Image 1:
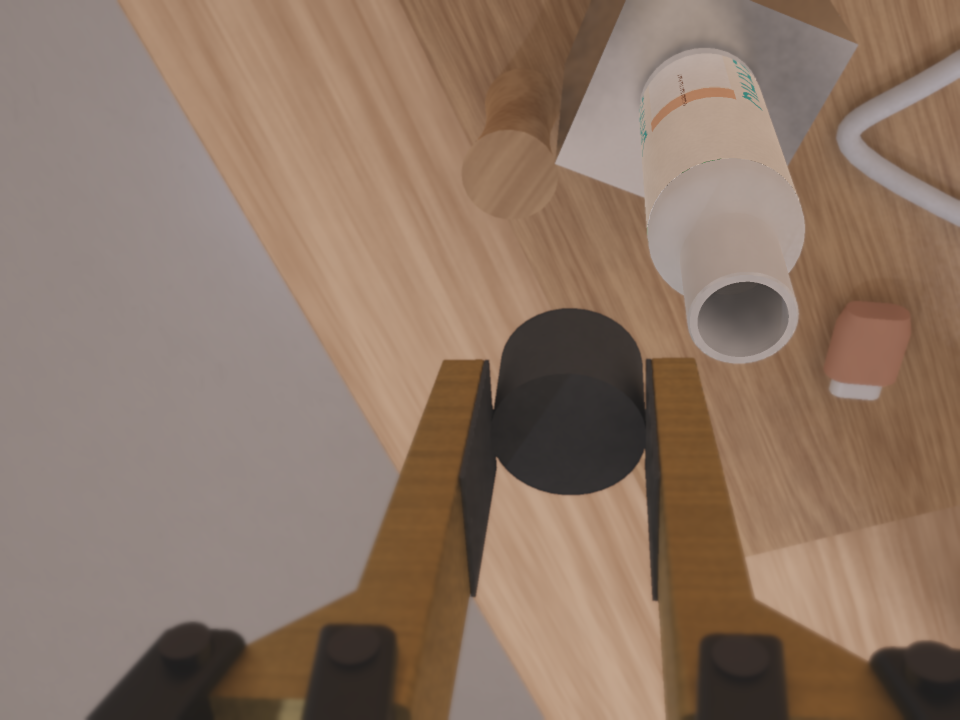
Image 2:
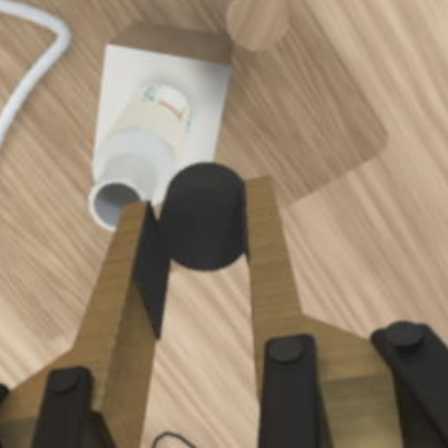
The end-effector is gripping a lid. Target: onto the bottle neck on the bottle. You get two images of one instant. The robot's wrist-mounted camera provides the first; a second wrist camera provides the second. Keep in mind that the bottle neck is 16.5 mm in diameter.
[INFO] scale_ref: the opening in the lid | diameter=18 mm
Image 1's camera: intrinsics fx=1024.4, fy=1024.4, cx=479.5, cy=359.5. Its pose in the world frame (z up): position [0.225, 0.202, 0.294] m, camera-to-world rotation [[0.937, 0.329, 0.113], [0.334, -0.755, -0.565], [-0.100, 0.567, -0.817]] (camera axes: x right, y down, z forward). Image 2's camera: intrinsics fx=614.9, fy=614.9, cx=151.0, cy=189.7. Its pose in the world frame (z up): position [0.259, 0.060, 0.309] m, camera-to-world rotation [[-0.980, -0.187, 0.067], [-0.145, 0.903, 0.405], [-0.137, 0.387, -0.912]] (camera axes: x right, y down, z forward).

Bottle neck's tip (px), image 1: (742, 320)
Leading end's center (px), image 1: (571, 367)
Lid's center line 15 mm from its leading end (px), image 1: (568, 430)
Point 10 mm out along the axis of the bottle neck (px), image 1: (750, 357)
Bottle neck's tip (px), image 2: (118, 205)
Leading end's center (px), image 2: (207, 201)
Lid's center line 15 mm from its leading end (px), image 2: (203, 228)
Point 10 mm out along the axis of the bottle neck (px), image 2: (110, 221)
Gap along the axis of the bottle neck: 11.0 mm
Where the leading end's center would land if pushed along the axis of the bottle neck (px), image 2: (209, 184)
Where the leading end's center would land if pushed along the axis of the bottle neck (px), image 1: (573, 326)

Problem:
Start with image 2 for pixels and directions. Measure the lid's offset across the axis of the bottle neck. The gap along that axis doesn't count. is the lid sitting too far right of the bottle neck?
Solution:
yes

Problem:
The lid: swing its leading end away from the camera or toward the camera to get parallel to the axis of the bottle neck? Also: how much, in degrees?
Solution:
0°

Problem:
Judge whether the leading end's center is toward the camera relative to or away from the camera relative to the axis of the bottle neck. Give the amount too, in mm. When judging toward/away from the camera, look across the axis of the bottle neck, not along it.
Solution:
Toward, 13.8 mm

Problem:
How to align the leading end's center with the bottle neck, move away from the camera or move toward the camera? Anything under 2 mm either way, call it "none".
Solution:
Away

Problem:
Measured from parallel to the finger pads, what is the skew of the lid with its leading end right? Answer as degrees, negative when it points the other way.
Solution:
0
